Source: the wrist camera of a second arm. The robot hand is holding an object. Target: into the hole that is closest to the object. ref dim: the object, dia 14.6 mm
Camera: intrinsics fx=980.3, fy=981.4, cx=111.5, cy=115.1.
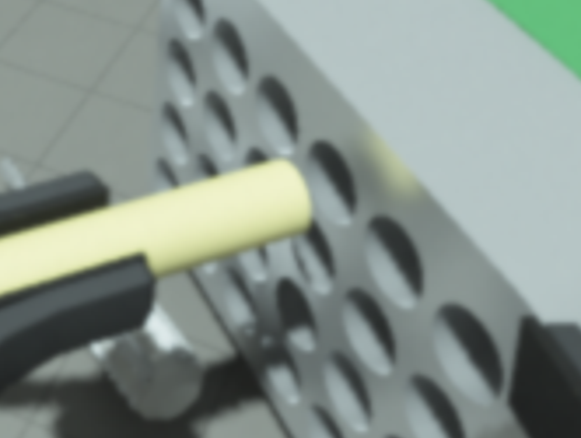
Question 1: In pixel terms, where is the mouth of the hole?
[330, 182]

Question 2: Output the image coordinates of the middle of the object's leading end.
[289, 197]

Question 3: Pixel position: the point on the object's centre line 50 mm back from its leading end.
[40, 272]

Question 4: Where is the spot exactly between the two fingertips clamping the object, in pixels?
[125, 243]

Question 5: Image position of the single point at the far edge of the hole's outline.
[310, 188]

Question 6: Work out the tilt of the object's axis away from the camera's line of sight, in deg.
63°

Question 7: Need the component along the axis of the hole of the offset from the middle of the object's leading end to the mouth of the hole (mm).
9.0 mm

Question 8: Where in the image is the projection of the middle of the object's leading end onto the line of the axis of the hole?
[289, 194]

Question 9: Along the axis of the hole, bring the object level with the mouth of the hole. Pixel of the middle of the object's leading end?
[329, 185]

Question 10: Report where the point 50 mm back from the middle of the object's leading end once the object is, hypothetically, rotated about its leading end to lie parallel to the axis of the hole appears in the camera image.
[40, 272]

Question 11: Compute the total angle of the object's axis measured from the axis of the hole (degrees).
0°
